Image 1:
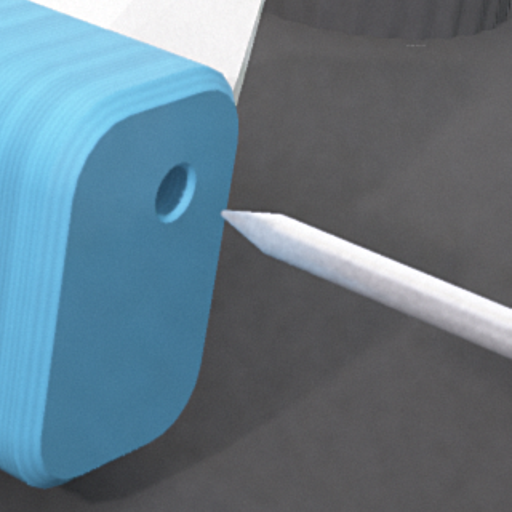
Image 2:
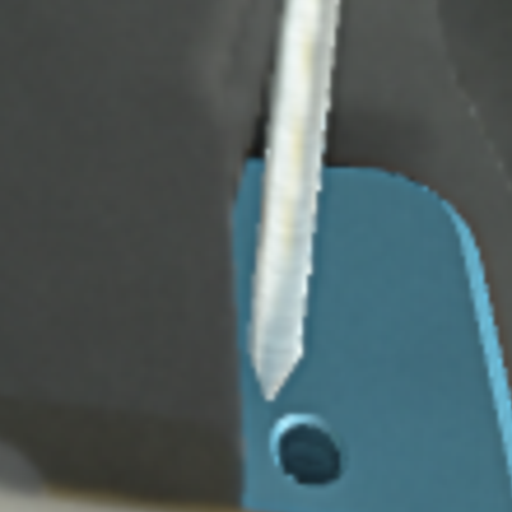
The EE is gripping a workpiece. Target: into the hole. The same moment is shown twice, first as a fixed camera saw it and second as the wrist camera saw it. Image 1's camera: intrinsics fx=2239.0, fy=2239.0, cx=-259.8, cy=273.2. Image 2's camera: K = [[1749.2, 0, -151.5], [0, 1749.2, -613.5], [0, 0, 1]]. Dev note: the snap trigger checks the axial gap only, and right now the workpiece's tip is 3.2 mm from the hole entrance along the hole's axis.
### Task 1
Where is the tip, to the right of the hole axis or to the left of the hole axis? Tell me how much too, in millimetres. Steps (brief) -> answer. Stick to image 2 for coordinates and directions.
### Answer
Tip at (268, 397), hole at (308, 449)
Gap along the axis ≈ 3.2 mm
Pushed straight in, it lands at (265, 425)
Its miss has a component of 46.1 px to the left
Scale that way ≈ 14.09 px/mm
Offset = 46.1 / 14.09 = 3.3 mm
=> 3.3 mm left
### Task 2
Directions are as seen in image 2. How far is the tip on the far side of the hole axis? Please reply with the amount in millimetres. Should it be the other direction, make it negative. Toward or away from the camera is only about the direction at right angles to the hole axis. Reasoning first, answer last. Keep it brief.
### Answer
Image 2: tip at (268, 397), hole at (308, 449)
Image 1: tip at (223, 213), hole at (175, 192)
Let g be the gap along the axis, d the offset away from image 2's camera, and s the offset to the right in image 2
s ≈ -3.3 mm
In image 2 it looks 2.6 mm out along the axis: 0.57 g + 0.82 d + 0.02 s = 2.6
In image 1 it looks 4.5 mm out along the axis: 0.85 g + 0.14 d - 0.51 s = 4.5
Solving: g = 3.1 mm, d = 1.1 mm
=> 1.1
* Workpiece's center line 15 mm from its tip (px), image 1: (367, 274)
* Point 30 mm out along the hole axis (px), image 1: (476, 319)
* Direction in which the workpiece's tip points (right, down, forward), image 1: [-0.67, -0.36, 0.65]
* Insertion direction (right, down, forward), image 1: [-0.67, -0.36, 0.65]
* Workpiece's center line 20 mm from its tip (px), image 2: (287, 211)
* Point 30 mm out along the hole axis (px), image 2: (343, 164)
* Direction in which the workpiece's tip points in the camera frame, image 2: [0.04, 0.90, 0.43]
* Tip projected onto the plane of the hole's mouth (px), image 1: (194, 200)
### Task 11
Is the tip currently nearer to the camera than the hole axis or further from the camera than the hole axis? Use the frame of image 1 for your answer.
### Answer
Further
